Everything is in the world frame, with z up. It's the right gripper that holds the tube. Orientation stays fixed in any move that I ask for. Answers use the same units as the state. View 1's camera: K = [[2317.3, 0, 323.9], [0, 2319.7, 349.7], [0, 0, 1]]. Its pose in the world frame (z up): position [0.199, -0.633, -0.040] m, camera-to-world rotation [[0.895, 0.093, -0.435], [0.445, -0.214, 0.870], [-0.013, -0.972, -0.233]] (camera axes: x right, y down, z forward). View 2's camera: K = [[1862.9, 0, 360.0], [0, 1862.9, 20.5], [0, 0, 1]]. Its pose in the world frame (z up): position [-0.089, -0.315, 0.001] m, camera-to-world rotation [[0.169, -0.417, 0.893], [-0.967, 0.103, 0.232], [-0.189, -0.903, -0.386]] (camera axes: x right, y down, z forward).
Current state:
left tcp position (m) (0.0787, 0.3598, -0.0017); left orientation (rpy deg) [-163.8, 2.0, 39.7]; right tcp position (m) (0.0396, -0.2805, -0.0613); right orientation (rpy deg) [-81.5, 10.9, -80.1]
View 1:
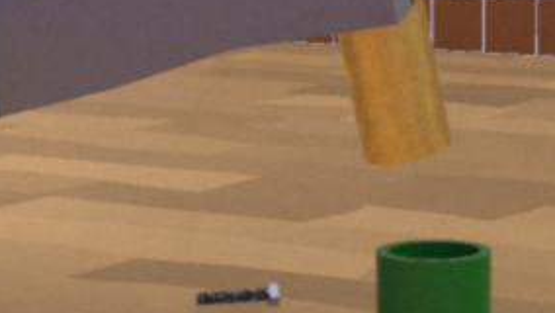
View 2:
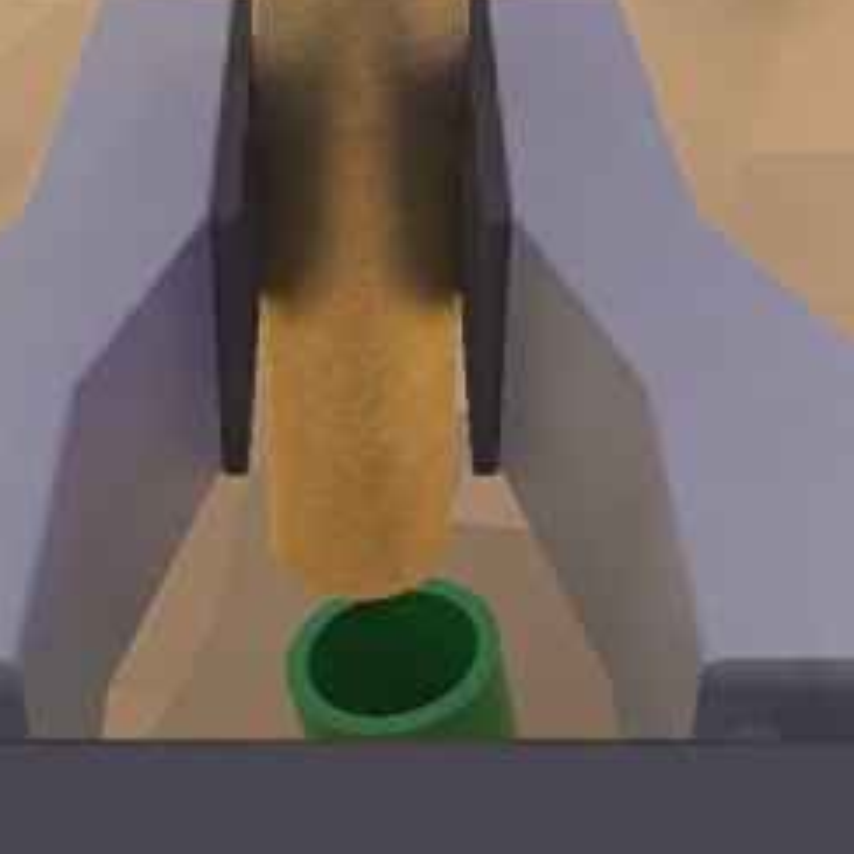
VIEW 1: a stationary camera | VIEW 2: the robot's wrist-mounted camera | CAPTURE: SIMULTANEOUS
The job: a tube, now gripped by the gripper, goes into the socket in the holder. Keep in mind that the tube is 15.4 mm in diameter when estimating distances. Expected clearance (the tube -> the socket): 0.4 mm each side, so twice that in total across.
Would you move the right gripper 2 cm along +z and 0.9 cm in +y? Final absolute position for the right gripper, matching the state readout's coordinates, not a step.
(0.0396, -0.2715, -0.0413)

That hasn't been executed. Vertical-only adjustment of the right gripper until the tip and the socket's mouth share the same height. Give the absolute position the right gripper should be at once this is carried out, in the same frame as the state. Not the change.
(0.0396, -0.2805, -0.0788)
